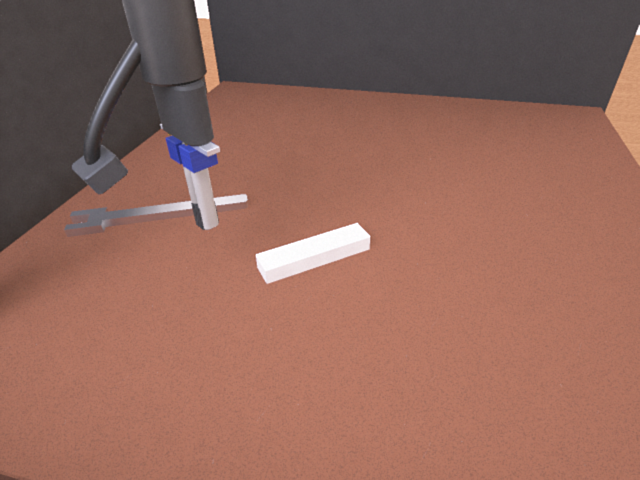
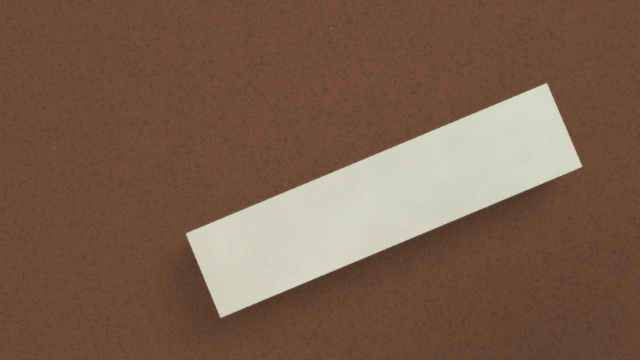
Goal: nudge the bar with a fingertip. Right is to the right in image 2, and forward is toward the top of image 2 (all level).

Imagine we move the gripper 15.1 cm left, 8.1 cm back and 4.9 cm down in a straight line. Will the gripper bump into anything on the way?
No.
